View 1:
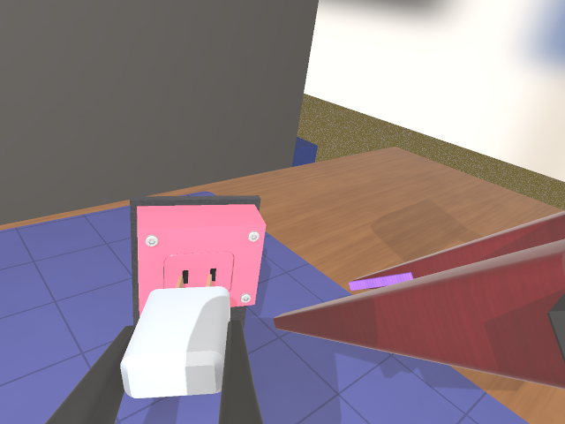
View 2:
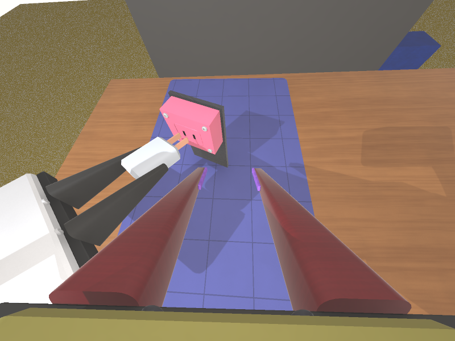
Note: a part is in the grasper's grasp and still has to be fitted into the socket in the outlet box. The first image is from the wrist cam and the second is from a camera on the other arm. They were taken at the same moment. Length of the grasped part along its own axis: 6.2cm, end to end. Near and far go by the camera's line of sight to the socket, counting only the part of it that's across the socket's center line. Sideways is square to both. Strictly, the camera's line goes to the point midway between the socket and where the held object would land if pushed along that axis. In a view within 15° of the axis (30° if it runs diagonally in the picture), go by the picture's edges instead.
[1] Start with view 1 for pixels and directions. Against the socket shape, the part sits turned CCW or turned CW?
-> CCW
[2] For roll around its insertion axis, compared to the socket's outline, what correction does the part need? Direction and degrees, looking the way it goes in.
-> Clockwise 7°
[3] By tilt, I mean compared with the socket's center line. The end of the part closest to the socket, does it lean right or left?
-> It leans right.
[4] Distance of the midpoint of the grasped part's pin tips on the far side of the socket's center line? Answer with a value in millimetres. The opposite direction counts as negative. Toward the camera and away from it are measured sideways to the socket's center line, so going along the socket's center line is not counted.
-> -3
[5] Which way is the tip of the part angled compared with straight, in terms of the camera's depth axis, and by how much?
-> Away from the camera, 11°
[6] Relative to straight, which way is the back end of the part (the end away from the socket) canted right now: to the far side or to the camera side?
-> Camera side
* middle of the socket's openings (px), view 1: (199, 276)
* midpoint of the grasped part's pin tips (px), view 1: (196, 280)
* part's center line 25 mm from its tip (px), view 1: (188, 312)
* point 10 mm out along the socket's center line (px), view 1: (202, 289)
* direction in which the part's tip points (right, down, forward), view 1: [-0.08, -0.34, 0.94]
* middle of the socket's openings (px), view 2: (189, 135)
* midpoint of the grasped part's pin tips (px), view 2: (184, 137)
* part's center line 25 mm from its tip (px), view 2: (164, 150)
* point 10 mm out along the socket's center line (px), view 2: (184, 141)
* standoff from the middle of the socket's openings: 6 mm
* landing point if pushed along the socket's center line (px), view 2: (186, 133)
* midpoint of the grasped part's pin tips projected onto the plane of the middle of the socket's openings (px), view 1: (194, 272)
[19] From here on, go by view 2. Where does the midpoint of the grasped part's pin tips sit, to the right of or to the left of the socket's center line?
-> left
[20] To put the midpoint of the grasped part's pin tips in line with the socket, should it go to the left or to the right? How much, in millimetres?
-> 3 mm right
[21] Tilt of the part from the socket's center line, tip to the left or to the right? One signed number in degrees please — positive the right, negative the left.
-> 16
